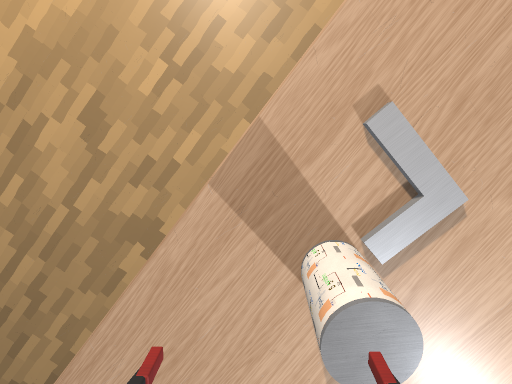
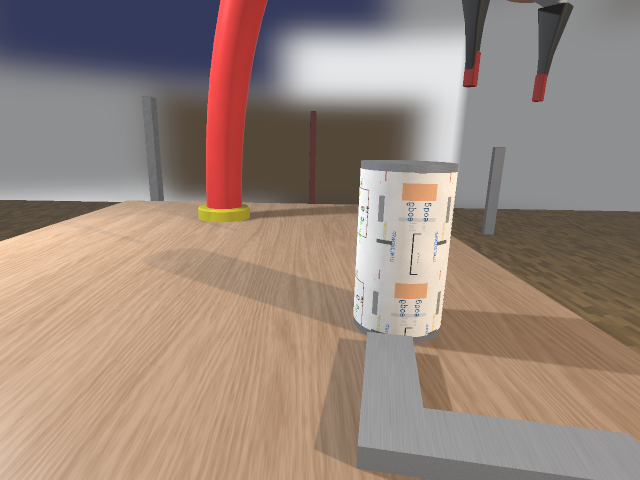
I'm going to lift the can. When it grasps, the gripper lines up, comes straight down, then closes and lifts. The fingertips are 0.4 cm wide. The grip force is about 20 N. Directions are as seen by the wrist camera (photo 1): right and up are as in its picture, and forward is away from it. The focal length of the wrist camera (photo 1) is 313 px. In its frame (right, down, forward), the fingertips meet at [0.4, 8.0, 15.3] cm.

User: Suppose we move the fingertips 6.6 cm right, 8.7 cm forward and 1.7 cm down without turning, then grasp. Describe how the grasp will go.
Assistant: It's held firmly, and lifts cleanly.

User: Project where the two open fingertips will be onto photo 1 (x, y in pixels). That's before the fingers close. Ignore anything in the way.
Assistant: [281, 317] and [413, 319]

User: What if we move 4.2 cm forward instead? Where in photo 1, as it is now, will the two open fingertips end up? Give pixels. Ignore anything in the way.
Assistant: [183, 318] and [343, 321]

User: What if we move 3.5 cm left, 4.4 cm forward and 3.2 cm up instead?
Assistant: [129, 266] and [286, 269]
